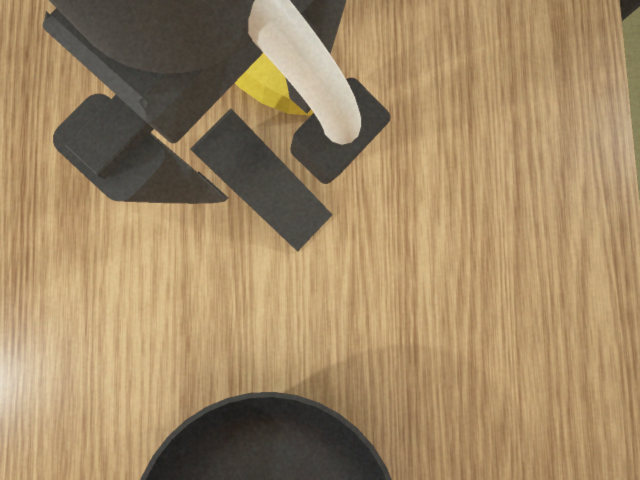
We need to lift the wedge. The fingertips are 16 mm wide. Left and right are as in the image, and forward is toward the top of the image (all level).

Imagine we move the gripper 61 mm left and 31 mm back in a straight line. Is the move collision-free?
No.
